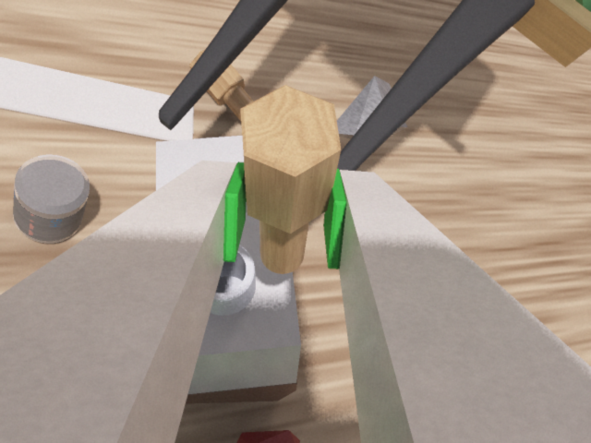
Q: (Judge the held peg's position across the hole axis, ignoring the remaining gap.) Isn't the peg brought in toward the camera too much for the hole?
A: Yes
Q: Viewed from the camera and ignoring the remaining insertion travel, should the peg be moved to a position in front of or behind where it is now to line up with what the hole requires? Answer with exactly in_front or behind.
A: behind
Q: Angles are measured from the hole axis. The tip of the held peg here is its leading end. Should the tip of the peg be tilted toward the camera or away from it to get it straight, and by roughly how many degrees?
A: Toward the camera, 2°
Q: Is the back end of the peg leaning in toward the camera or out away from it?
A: toward
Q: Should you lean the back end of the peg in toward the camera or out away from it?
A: away
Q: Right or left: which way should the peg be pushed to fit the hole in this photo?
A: It should be pushed to the left.
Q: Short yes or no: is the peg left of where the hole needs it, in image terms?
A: No
